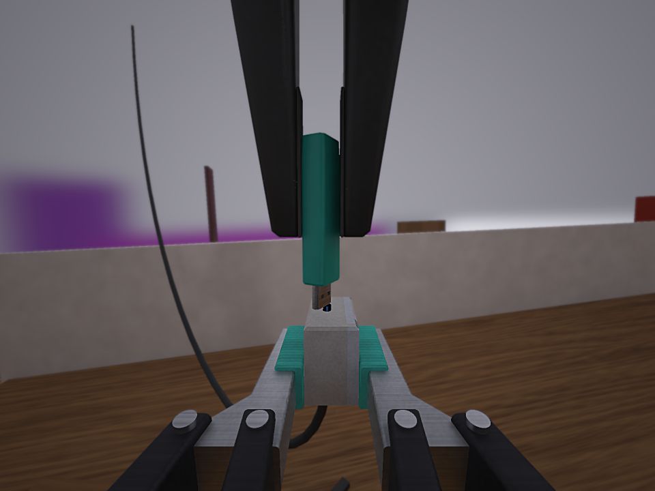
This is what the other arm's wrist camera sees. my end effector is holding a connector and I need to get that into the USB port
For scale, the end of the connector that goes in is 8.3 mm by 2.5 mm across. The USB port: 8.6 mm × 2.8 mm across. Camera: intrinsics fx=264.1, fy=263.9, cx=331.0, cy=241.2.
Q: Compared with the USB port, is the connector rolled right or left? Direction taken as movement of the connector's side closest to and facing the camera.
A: Left
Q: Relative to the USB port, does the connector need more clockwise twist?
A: No.
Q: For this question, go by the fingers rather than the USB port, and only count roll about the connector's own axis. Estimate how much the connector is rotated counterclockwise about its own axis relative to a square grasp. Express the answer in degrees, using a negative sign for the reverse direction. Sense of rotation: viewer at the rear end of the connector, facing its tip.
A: -28
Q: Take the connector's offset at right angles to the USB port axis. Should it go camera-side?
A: No.
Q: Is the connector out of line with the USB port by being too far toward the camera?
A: Yes
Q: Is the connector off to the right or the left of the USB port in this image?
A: The left
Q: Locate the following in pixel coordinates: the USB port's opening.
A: (327, 307)
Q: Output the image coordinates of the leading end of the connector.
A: (321, 305)
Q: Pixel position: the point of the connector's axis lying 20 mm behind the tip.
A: (321, 235)
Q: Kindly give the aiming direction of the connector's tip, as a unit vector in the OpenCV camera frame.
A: [0.00, 1.00, 0.09]
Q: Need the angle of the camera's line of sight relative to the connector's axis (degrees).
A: 71
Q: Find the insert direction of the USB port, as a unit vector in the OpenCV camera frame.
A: [0.00, 1.00, 0.09]
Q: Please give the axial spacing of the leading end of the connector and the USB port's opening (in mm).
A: 6.3
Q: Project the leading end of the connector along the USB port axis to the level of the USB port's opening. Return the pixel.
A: (321, 327)
